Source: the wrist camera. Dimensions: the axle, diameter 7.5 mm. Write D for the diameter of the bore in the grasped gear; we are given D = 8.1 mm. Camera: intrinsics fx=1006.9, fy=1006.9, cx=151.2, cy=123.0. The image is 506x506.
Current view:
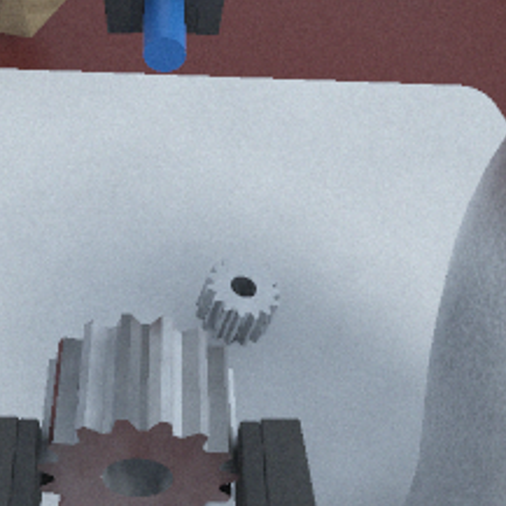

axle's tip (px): [164, 54]
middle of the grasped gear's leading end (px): [140, 373]
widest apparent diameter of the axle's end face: 42 px
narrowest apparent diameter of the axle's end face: 34 px
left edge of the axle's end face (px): [143, 54]
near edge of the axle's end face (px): [164, 37]
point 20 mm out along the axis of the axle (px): [165, 128]
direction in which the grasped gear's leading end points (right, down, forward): [0.02, -0.64, 0.77]
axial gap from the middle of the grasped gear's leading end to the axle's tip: 67.5 mm
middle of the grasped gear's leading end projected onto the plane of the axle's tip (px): [144, 52]
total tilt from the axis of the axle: 1°
